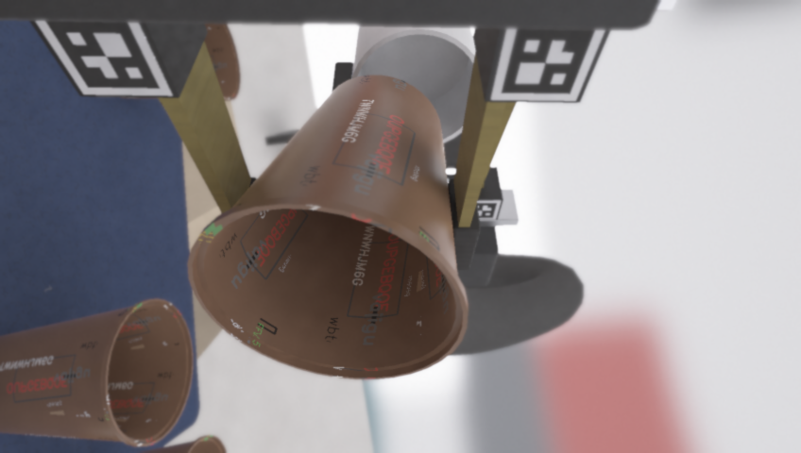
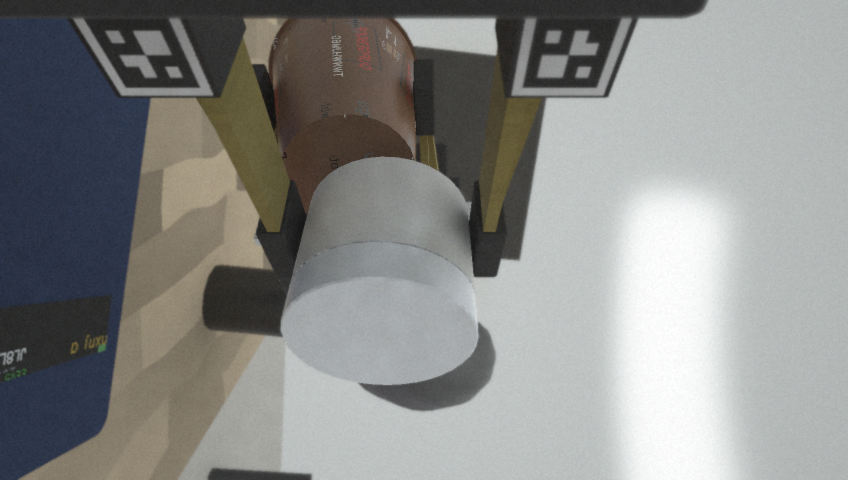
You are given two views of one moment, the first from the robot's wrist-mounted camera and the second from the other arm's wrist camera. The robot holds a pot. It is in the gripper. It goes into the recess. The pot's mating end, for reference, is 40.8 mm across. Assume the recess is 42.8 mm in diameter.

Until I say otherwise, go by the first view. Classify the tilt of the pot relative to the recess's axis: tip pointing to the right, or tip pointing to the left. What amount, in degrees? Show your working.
Tip at (380, 133)
50 mm back along its center line: (348, 240)
If it were straight, that would be at (376, 249)
The difference has a component of 27.7 px to the left
At about 3.93 px/mm, that's 27.7 / 3.93 = 7.0 mm
Its tail end leans asin(7.0 / 50) = 8° that way, so its tip points to the right
Answer: right, 8°
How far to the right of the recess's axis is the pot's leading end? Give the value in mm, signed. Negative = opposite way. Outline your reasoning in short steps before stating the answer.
Tip at (380, 133), recess at (417, 95)
Gap along the axis ≈ 14.7 mm
Pushed straight in, it lands at (381, 108)
Its miss has a component of 36.4 px to the left
Scale that way ≈ 2.86 px/mm
Offset = 36.4 / 2.86 = 12.7 mm
Answer: -12.7
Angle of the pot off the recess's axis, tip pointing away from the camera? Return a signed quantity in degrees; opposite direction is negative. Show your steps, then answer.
Tip at (380, 133)
50 mm back along its center line: (348, 240)
If it were straight, that would be at (376, 249)
The difference has a component of 8.3 px nearer to the camera
At about 2.55 px/mm, that's 8.3 / 2.55 = 3.3 mm
Its tail end leans asin(3.3 / 50) = 4° that way, so its tip points further from the camera
Answer: +4
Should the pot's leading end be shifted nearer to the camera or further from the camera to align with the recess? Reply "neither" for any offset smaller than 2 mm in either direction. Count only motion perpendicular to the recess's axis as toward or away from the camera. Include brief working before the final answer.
Tip at (380, 133), recess at (417, 95)
Gap along the axis ≈ 14.7 mm
Pushed straight in, it lands at (381, 108)
Its miss has a component of 12.5 px further from the camera
Scale that way ≈ 2.51 px/mm
Offset = 12.5 / 2.51 = 5.0 mm
Answer: nearer
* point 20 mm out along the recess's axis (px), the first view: (419, 129)
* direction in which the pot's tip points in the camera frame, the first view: [0.13, -0.68, 0.72]
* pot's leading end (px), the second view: (349, 175)
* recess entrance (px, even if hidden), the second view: (389, 220)
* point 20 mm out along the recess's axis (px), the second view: (392, 176)
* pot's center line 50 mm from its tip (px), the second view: (346, 99)
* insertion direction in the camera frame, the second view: [0.00, 0.72, -0.69]
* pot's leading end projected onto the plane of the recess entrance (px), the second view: (343, 207)
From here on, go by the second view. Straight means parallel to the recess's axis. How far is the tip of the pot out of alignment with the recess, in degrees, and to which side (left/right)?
7 degrees, right
